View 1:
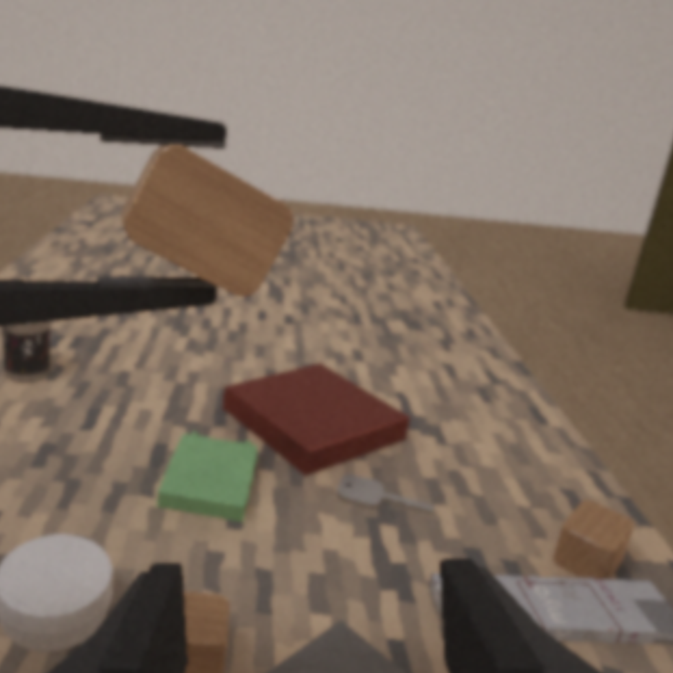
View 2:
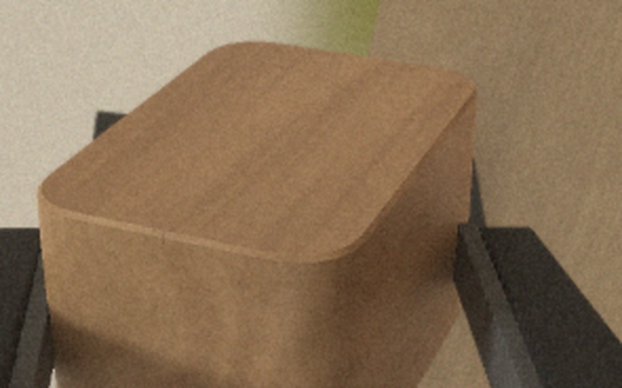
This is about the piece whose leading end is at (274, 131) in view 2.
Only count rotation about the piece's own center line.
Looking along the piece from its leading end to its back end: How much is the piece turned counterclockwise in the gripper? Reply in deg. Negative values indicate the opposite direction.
-26
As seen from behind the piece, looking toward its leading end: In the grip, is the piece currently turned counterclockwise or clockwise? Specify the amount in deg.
26° counterclockwise
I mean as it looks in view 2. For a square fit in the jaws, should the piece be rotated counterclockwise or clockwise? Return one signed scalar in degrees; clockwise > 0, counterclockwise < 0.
-26
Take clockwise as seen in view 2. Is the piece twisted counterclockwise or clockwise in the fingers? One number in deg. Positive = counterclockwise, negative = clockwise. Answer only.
-26
